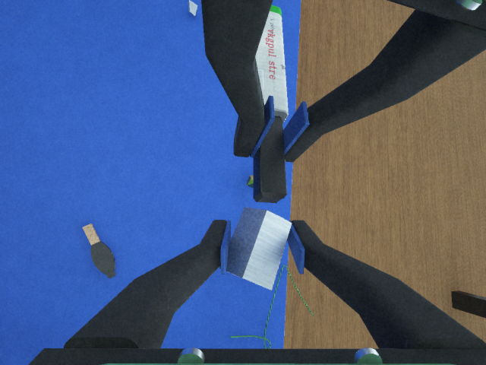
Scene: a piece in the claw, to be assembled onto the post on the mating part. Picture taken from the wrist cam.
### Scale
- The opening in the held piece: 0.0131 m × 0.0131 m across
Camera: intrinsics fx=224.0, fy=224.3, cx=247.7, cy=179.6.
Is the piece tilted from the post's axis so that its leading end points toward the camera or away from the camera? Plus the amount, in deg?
away, 6°

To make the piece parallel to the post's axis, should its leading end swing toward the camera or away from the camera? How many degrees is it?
toward, 6°

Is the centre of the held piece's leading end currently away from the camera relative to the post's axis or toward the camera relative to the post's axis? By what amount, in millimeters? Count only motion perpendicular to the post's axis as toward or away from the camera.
away, 18.4 mm

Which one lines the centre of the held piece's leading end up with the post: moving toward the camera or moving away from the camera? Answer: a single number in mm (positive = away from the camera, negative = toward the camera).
-18.4

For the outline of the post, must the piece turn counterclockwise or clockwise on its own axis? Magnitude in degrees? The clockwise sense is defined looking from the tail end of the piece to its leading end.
counterclockwise, 9°

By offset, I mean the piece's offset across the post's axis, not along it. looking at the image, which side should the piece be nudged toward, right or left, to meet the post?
right

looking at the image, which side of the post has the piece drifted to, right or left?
left

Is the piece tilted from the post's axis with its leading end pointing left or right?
right

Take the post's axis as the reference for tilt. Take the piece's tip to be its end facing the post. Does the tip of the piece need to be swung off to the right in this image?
No.

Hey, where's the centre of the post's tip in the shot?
x=269, y=200

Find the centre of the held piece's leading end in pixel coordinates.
x=267, y=218

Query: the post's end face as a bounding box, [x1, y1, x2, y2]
[255, 196, 284, 203]

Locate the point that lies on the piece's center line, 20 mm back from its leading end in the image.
x=254, y=255

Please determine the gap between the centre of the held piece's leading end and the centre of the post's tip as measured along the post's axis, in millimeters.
5.2 mm

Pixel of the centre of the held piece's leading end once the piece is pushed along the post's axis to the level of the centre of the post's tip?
x=267, y=208
